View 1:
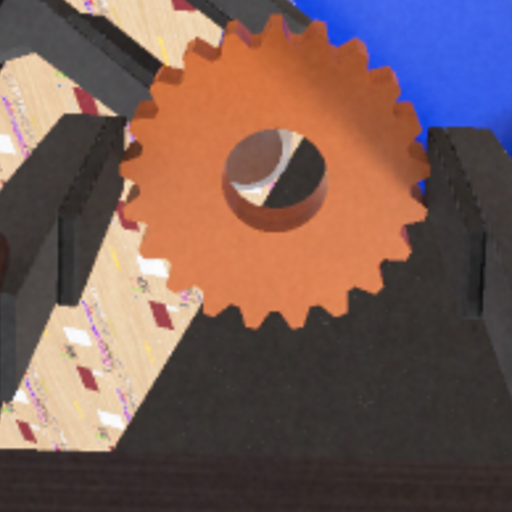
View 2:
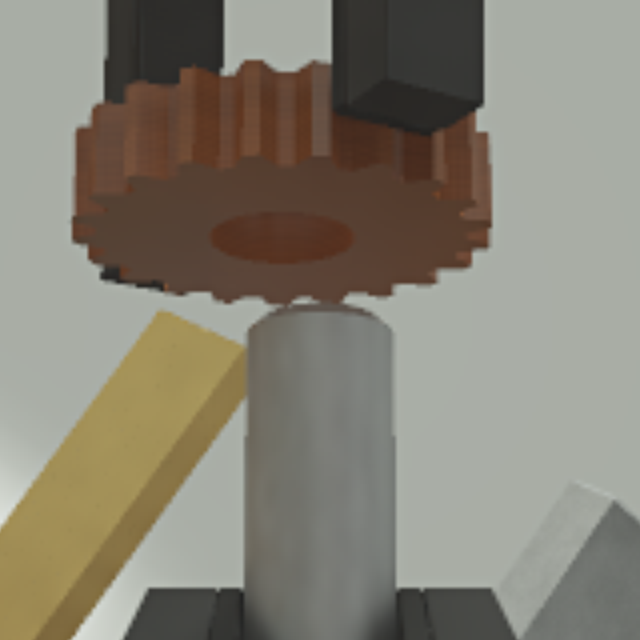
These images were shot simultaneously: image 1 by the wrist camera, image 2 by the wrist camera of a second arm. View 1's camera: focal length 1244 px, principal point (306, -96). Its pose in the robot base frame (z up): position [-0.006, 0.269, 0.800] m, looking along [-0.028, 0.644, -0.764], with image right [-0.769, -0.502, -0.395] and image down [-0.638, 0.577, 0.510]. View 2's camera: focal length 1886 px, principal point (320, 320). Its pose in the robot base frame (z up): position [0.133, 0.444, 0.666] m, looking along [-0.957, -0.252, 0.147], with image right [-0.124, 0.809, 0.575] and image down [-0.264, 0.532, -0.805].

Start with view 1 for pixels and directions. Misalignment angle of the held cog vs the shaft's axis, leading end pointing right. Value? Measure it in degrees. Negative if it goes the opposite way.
0

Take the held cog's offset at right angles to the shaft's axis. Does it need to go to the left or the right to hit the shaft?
left

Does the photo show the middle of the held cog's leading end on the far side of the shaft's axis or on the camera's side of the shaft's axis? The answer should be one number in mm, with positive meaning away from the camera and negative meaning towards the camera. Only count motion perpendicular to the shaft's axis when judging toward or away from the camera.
-1.6
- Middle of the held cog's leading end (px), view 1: (276, 159)
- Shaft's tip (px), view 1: (244, 148)
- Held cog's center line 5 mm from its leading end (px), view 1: (275, 171)
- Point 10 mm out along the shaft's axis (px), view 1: (241, 171)
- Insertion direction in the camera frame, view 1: [-0.01, -0.11, 0.99]
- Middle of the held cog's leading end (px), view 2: (282, 238)
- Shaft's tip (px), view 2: (319, 321)
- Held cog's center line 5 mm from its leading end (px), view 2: (282, 187)
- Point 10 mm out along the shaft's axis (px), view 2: (319, 215)
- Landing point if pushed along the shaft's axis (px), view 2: (281, 332)
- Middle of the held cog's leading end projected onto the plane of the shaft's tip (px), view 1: (276, 138)

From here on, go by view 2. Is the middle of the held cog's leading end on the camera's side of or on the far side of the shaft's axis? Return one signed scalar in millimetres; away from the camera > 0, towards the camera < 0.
3.0

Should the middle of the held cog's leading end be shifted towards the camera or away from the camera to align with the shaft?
Towards
